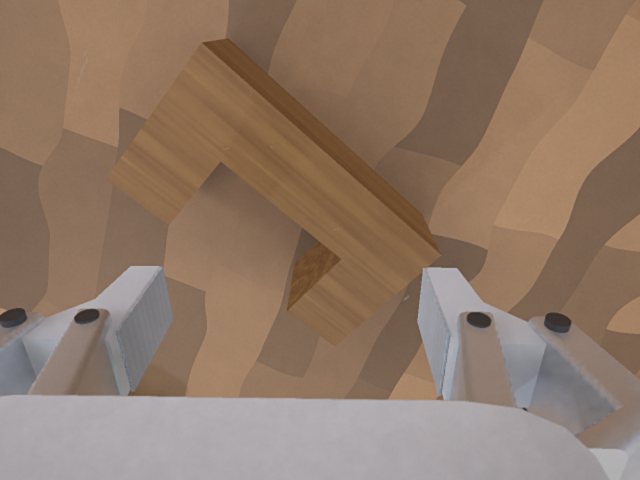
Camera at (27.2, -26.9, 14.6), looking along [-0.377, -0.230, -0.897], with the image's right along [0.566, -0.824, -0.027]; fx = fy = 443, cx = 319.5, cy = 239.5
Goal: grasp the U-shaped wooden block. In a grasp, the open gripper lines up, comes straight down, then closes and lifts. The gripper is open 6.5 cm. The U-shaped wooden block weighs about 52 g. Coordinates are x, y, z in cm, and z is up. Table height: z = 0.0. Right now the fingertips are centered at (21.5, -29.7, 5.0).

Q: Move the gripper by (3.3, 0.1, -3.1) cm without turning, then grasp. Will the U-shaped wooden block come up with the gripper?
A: No.

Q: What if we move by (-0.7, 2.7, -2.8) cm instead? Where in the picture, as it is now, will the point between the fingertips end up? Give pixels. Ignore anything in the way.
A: (213, 214)

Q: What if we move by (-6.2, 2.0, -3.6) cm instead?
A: (165, 330)
